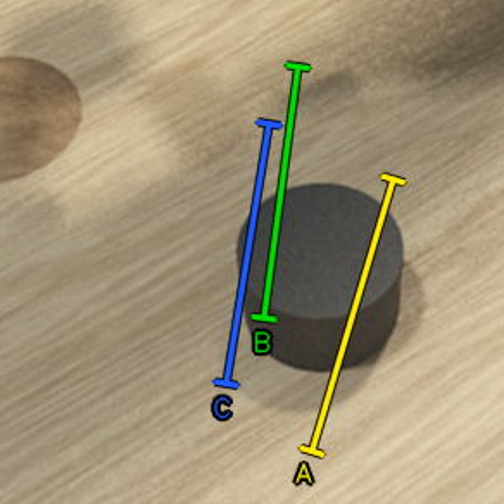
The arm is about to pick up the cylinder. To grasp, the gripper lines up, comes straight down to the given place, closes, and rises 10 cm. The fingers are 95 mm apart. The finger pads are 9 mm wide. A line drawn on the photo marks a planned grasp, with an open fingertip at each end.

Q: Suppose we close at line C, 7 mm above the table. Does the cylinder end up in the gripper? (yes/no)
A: no
